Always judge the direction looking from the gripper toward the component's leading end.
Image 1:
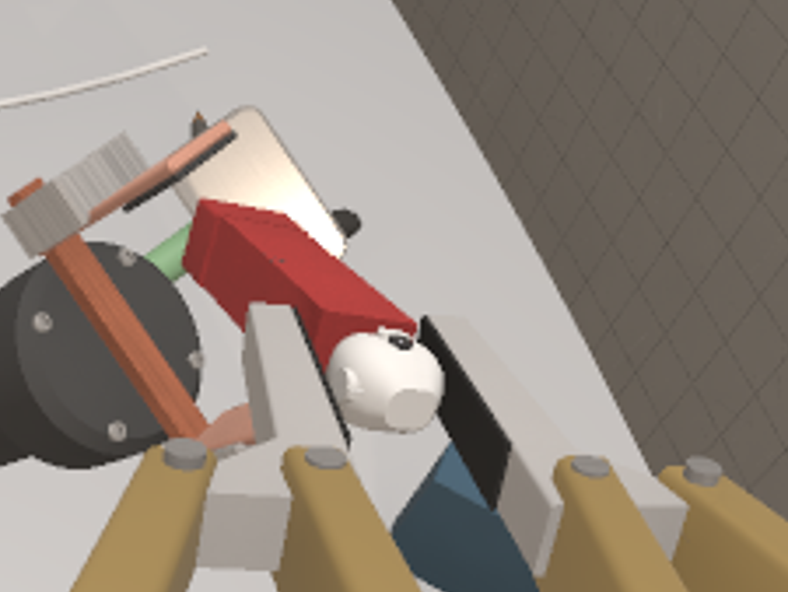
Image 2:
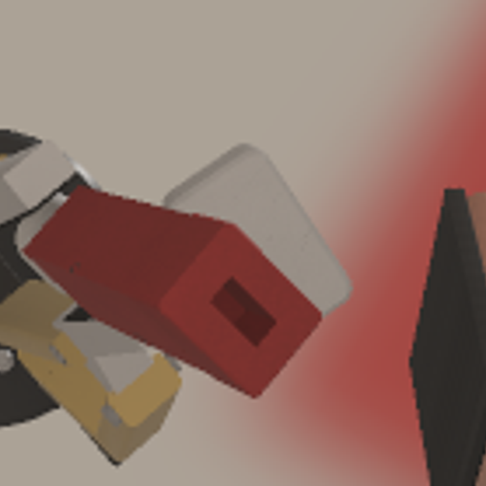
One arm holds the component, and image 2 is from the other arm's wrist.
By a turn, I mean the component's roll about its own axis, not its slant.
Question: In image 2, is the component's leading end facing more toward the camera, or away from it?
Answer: Toward

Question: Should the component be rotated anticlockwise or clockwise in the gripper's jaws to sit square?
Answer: Anticlockwise

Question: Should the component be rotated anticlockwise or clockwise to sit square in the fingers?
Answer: Anticlockwise
